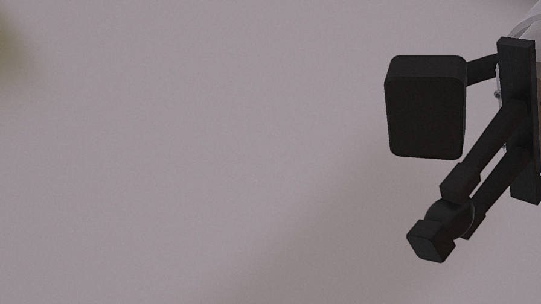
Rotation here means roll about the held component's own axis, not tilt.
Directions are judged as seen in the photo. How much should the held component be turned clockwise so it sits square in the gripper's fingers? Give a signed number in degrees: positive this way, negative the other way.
+20
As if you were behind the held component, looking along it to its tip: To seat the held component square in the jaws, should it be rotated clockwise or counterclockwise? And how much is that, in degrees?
counterclockwise, 20°
